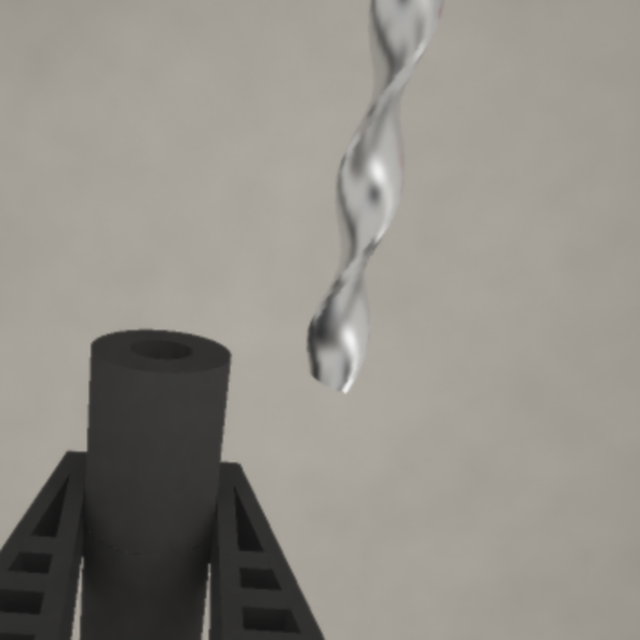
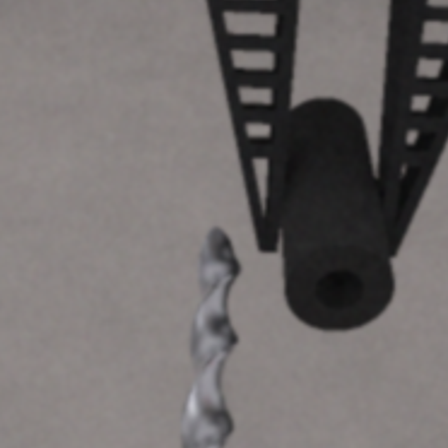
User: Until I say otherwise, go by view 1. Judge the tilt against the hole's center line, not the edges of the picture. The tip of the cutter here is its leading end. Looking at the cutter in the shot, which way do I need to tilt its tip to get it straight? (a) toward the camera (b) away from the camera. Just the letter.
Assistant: a
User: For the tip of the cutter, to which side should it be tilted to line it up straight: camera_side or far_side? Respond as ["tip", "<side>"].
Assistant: ["tip", "camera_side"]
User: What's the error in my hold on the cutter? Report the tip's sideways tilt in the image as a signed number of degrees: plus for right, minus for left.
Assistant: -2°
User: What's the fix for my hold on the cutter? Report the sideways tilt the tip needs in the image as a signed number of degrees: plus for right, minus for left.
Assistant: 2°
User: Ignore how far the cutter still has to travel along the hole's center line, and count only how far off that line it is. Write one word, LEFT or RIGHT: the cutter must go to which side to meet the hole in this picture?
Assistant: LEFT
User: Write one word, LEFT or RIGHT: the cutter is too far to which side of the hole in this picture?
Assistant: RIGHT
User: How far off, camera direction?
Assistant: 5 mm too close to the camera.
